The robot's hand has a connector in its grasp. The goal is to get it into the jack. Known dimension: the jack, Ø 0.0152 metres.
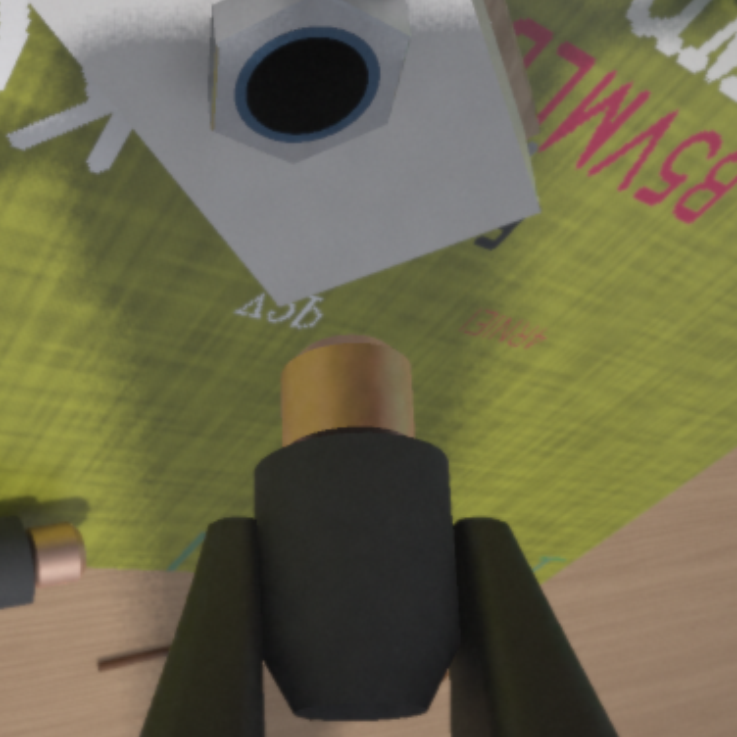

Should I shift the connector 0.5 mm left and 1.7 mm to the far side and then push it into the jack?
Not yet. That move goes the wrong way. Tilt the connector's back end 4° right and 3° to the near side, pivoting on its tip. Shift the connector 0.5 mm left and 1.7 mm to the near side. Then guide it straight in.
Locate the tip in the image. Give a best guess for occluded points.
(344, 357)
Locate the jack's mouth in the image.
(306, 88)
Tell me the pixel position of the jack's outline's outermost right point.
(368, 74)
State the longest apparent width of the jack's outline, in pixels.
126 px
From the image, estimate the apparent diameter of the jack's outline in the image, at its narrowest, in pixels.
94 px
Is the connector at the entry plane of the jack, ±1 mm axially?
No
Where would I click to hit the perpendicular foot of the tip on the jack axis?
(338, 349)
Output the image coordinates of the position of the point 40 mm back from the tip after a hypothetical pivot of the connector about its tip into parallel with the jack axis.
(387, 699)
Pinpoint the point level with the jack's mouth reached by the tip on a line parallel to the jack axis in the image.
(312, 98)
